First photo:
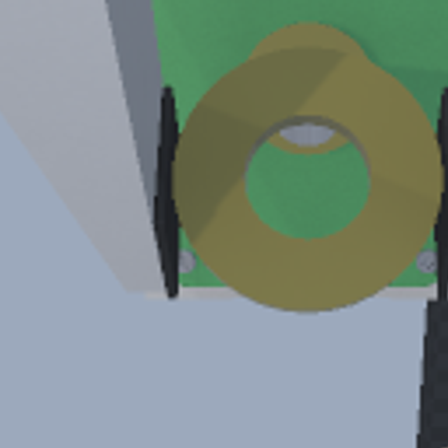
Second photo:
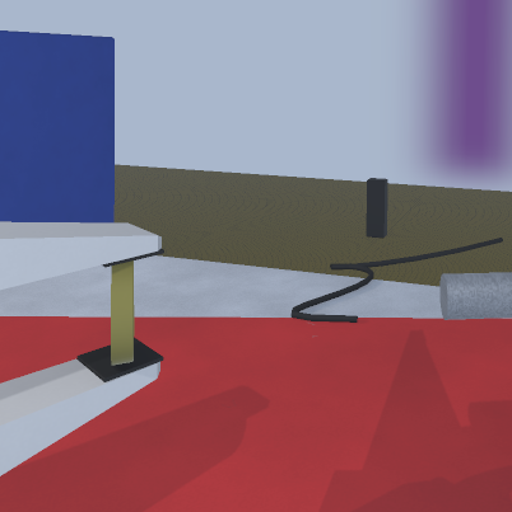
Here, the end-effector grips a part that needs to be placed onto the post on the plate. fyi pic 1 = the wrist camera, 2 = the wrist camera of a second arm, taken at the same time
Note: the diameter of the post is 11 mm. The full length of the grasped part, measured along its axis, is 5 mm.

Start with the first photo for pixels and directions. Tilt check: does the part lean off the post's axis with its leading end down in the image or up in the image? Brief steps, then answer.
Leading end at (307, 184)
10 mm back along its center line: (308, 166)
If it were straight, that would be at (307, 199)
The difference has a component of 32.5 px up in the image
At about 10.96 px/mm, that's 32.5 / 10.96 = 3.0 mm
Its rear end leans asin(3.0 / 10) = 17° that way, so its leading end points down in the image
Answer: down
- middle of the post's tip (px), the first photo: (307, 110)
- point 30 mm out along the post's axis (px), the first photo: (307, 130)
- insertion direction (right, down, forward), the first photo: [-0.02, -0.40, 0.91]
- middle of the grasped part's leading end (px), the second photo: (133, 304)
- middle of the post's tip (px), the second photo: (443, 296)
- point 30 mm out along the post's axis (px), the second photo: (324, 300)
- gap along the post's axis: 75.5 mm
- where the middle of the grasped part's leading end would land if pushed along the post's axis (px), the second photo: (443, 295)
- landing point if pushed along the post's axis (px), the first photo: (307, 115)
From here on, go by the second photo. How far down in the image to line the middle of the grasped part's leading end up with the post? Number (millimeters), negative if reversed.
0.3
